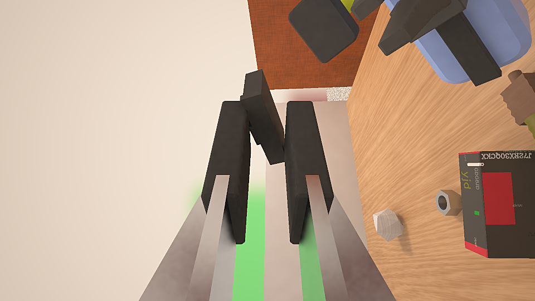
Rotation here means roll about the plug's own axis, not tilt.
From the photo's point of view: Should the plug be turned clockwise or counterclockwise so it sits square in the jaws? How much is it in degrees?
18° clockwise
